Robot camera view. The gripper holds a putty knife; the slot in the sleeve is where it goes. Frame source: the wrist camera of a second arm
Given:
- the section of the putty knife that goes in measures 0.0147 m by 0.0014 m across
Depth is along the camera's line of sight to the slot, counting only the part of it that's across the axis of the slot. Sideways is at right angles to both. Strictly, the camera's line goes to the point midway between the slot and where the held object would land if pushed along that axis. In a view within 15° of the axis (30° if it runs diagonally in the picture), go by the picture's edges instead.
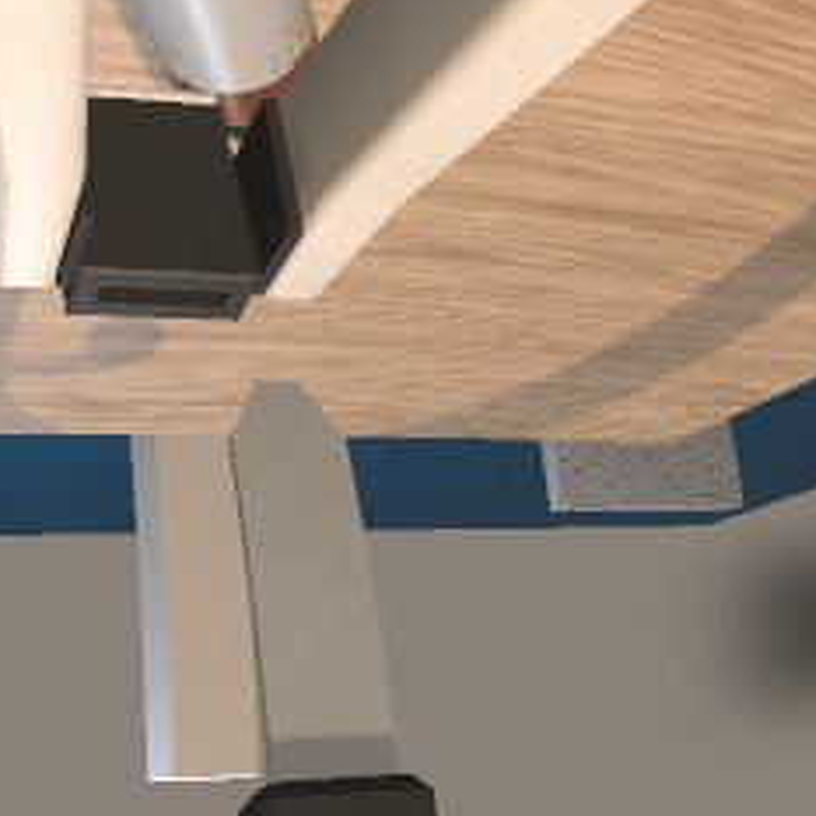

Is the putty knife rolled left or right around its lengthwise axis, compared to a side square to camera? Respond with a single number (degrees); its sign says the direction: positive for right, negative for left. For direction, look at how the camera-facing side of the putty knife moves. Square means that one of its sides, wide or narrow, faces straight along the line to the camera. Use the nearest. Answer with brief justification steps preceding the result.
Across its tip, its midline runs from [256, 380] to [296, 382]
Square to the camera, that would run from [255, 385] to [298, 377]
So it's rolled about 24° right
Answer: +24
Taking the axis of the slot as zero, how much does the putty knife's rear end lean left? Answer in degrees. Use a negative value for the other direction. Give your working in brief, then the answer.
Tip at [276, 381]
30 mm back along its center line: [315, 617]
If it were straight, that would be at [315, 617]
The difference has a component of 0.0 px left
At about 8.91 px/mm, that's 0.0 / 8.91 = 0.0 mm
Its rear end leans asin(0.0 / 30) = 0° that way
Answer: 0
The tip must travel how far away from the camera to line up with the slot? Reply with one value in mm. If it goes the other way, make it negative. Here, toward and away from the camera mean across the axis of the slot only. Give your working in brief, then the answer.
Tip at [276, 381], slot at [162, 297]
Gap along the axis ≈ 11.5 mm
Pushed straight in, it lands at [261, 303]
Its miss has a component of 22.6 px away from the camera
Scale that way ≈ 4.54 px/mm
Offset = 22.6 / 4.54 = 5.0 mm
Answer: -5.0
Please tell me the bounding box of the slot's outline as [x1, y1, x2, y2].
[94, 286, 230, 308]
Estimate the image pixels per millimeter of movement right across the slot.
8.0
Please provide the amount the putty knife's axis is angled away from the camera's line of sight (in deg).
60 degrees
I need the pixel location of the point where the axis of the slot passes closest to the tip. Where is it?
[175, 376]
